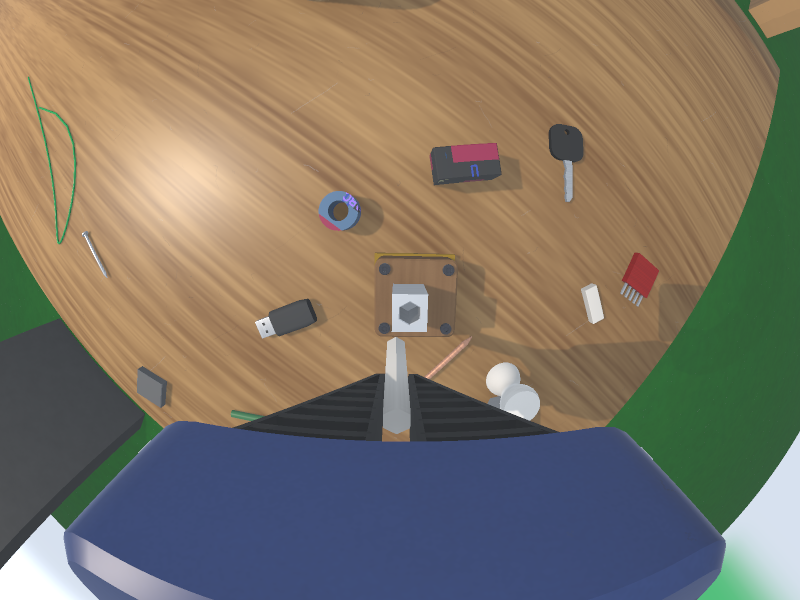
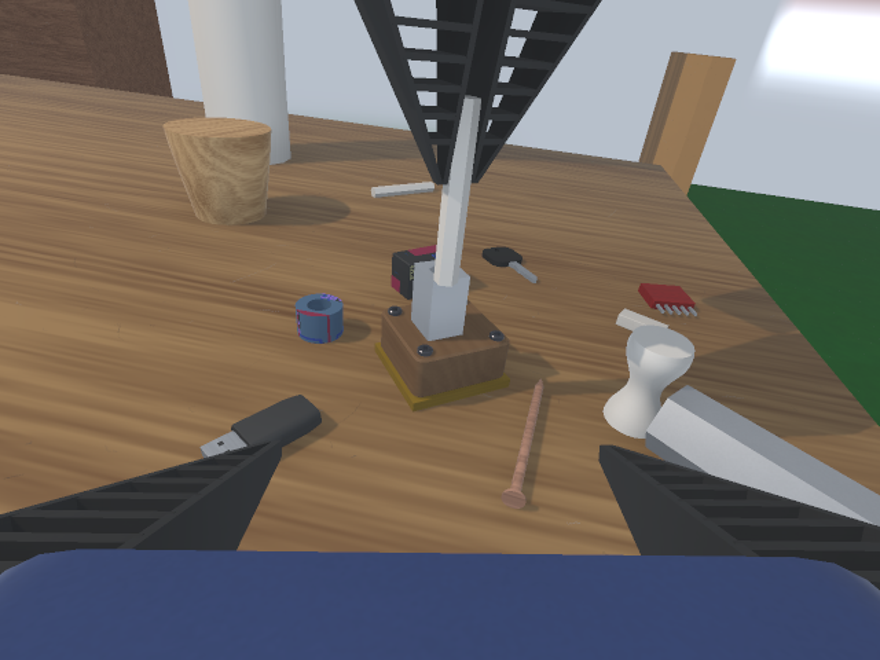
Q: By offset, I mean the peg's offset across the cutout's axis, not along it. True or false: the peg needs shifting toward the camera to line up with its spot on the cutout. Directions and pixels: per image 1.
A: True
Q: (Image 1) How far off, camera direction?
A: 15 mm too far from the camera.
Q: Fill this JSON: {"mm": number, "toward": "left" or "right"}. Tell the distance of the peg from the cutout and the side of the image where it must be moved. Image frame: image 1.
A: {"mm": 7, "toward": "right"}
